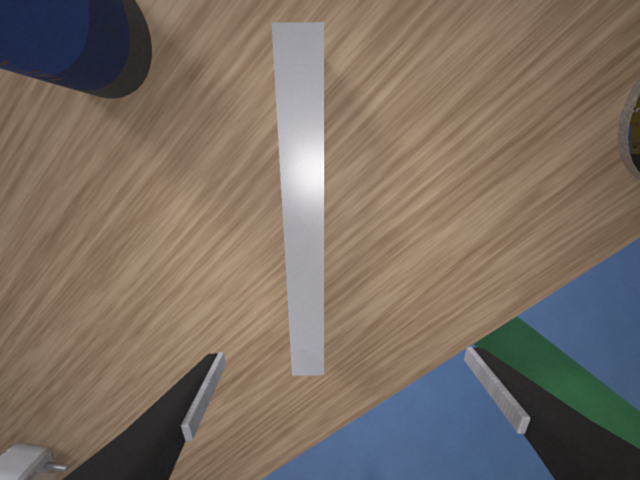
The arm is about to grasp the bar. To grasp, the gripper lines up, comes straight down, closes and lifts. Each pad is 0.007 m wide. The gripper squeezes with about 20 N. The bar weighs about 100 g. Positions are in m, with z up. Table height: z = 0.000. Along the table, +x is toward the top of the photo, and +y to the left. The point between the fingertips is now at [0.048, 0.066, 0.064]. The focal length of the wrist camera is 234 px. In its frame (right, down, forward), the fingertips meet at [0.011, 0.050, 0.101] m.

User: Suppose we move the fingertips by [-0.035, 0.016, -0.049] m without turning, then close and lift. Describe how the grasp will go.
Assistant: It's held firmly, and lifts cleanly.
